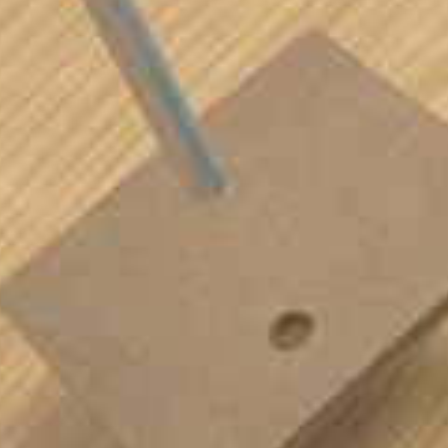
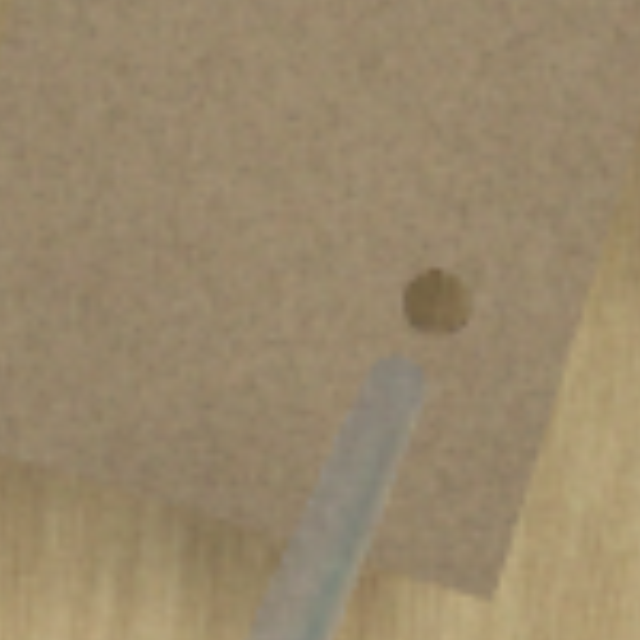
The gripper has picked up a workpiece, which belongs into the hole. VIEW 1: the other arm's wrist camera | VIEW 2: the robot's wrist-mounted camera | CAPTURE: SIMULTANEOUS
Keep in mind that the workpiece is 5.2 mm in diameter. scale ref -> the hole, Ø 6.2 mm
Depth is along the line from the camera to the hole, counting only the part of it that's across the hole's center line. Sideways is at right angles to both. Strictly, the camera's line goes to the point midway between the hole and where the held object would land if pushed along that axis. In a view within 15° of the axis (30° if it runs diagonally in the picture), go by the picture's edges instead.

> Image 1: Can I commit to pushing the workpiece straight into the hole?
Yes. It's lined up and straight, so guide it straight in.
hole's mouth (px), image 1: [290, 331]
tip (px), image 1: [207, 185]
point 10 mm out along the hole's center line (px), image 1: [263, 283]
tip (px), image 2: [395, 387]
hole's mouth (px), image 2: [437, 303]
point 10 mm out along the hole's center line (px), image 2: [425, 331]
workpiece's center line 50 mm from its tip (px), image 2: [312, 587]
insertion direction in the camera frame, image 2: [0.10, -0.34, 0.93]
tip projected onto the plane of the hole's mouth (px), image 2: [432, 302]
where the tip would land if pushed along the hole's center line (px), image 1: [288, 329]
